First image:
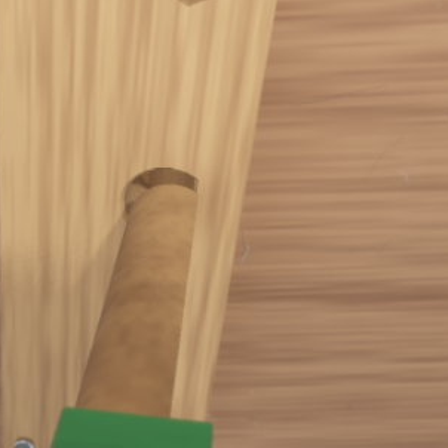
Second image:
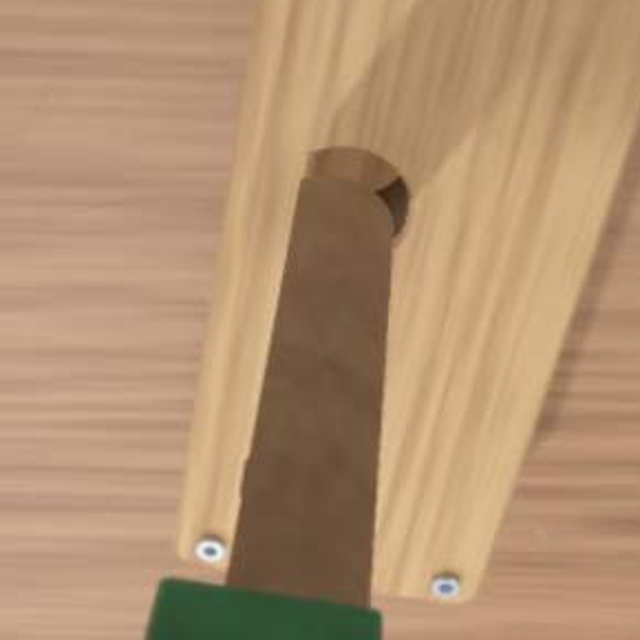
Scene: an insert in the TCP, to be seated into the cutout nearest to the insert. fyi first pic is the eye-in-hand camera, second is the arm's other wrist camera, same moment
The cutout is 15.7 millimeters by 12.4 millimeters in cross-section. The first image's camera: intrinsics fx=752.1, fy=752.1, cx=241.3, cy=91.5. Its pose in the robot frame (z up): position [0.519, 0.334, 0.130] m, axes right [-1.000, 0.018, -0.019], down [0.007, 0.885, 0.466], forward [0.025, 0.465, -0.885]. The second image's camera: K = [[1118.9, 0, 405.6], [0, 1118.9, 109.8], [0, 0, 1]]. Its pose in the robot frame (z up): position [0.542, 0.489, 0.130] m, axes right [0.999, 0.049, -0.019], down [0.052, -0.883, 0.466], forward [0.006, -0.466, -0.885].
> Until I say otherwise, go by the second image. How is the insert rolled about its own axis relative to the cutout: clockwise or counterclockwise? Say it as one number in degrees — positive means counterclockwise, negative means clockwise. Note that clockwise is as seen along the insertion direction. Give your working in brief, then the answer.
Across its tip, its midline runs from [278, 217] to [379, 235]
Matched to the cutout, that would run from [278, 217] to [379, 235]
So it's rolled about 0°
Answer: 0
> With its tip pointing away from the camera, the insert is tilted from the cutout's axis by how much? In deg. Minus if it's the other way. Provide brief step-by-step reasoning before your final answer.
If it were straight, the insert would be seen about 34° from end-on
It's seen about 39° from end-on
Its rear end leans 39 - 34 = 5° away from the camera, so its tip points towards the camera
Answer: -5
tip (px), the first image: [171, 220]
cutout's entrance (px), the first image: [166, 206]
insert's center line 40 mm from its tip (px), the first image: [140, 388]
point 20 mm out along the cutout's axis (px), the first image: [152, 281]
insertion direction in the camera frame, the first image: [0.02, -0.47, 0.88]
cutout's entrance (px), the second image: [343, 206]
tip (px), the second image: [329, 226]
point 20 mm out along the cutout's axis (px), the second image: [330, 311]
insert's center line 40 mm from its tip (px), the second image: [287, 520]
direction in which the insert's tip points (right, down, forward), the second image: [0.03, -0.54, 0.84]
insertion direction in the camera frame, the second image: [0.02, -0.47, 0.88]
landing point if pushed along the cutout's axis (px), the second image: [332, 206]
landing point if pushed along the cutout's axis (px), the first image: [173, 205]
